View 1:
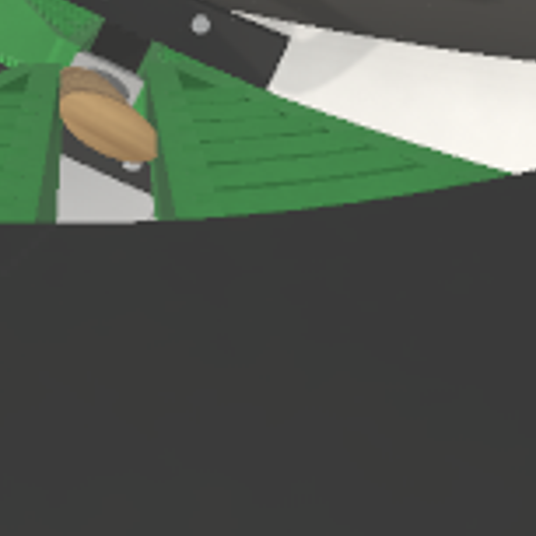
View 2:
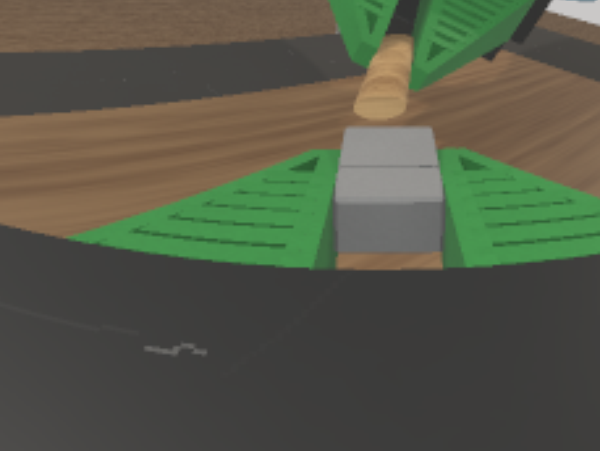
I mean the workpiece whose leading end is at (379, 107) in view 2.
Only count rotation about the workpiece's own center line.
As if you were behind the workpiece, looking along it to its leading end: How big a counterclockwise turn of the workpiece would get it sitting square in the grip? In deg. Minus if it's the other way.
31.7
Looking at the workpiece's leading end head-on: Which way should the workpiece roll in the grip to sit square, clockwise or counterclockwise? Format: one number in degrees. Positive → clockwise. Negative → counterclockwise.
31.7
